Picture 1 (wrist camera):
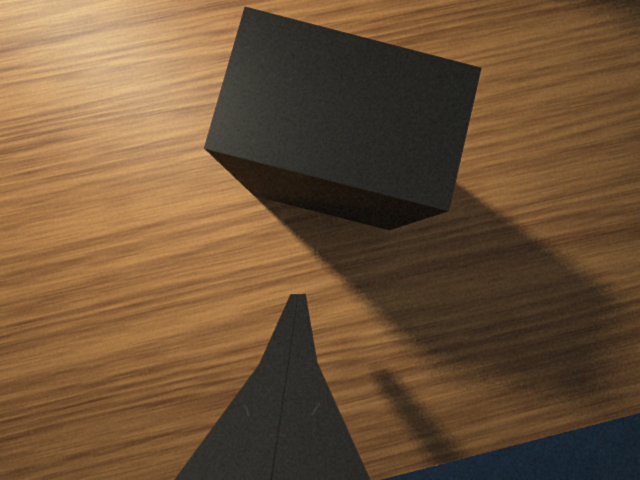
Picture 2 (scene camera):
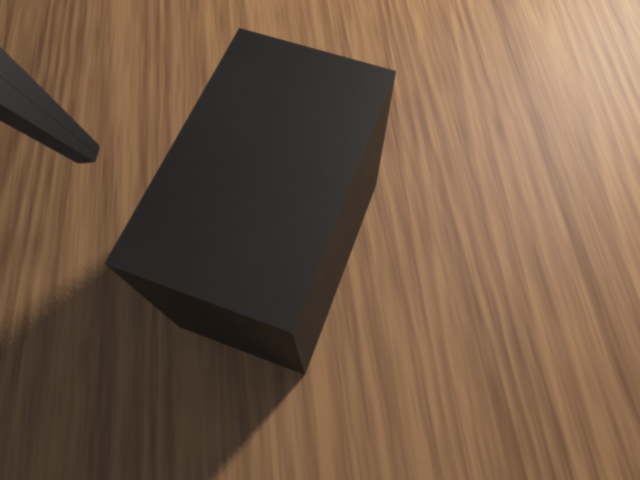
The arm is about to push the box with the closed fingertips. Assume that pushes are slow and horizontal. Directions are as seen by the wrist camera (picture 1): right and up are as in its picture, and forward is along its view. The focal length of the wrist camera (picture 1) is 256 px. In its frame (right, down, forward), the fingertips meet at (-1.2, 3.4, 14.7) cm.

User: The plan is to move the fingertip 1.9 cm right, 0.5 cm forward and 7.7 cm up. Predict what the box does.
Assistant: It slides along with almost no turn.
